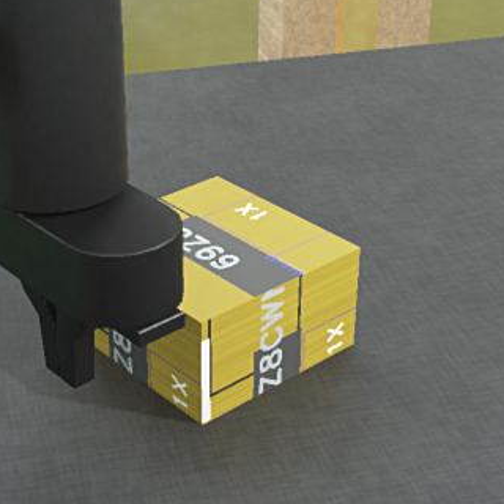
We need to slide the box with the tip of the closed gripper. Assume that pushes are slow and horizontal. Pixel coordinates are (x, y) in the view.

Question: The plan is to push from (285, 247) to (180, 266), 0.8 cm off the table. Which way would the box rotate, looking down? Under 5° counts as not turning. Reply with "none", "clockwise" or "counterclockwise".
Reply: counterclockwise
